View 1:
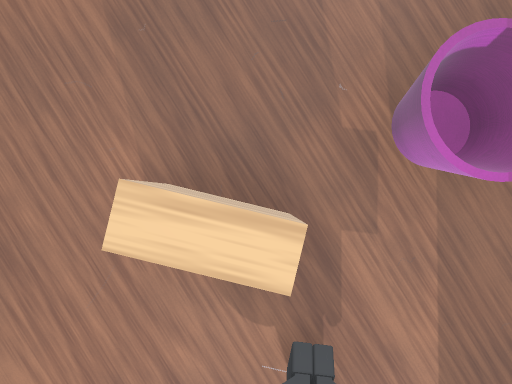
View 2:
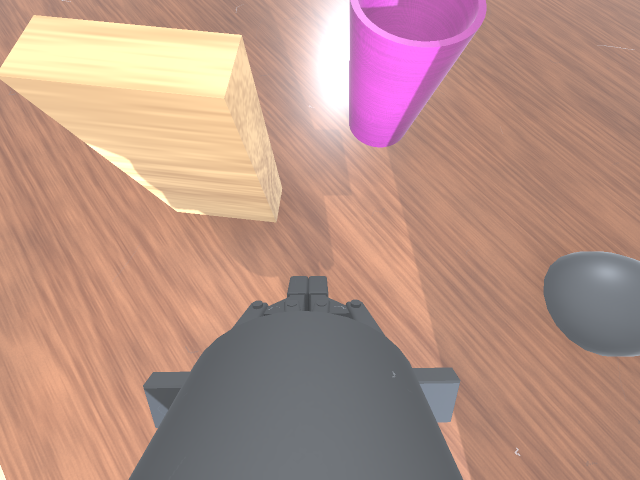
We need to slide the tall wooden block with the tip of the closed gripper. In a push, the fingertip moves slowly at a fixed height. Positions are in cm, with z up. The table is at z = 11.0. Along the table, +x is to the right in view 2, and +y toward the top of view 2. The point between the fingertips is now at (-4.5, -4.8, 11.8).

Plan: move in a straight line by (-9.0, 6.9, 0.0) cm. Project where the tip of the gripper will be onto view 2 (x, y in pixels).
(169, 185)

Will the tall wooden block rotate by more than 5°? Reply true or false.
true
